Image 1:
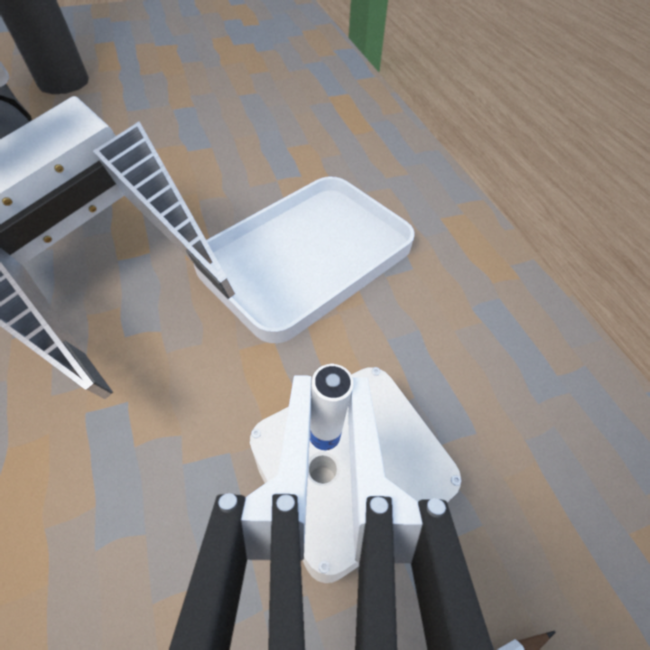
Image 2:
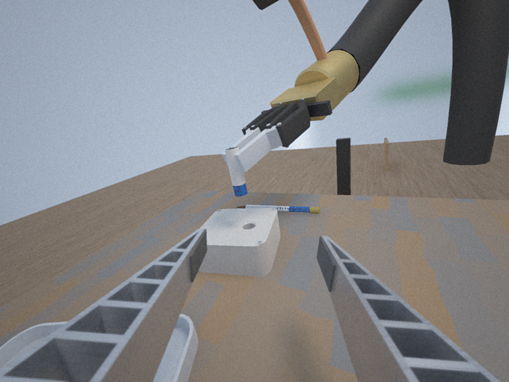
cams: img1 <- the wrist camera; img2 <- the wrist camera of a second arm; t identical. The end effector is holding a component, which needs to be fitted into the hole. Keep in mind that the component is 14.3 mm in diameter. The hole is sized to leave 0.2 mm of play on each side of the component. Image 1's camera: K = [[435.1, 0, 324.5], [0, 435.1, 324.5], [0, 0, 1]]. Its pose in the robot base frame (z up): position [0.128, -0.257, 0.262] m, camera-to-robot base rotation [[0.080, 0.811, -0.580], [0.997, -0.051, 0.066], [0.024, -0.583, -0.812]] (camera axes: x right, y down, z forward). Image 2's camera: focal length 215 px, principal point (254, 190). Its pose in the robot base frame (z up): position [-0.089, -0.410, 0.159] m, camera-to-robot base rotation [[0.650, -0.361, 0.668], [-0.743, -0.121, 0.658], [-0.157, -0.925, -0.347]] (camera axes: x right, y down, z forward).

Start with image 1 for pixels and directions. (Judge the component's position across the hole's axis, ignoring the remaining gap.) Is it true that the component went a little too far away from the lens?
Yes
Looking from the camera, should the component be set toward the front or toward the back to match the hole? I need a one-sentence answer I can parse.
It should be set toward the front.
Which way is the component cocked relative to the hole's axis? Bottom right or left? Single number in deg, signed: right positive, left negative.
-2
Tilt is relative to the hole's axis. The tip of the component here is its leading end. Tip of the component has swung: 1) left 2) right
1
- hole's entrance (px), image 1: (322, 468)
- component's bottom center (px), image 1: (324, 435)
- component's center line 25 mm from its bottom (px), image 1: (328, 411)
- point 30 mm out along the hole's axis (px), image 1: (324, 447)
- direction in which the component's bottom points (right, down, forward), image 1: [-0.06, 0.58, 0.81]
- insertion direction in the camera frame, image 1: [-0.02, 0.58, 0.81]
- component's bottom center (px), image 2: (241, 194)
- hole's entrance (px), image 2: (248, 225)
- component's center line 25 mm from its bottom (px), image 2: (236, 172)
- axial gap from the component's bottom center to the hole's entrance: 39.7 mm
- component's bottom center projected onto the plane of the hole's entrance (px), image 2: (247, 226)
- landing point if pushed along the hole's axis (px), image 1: (323, 464)
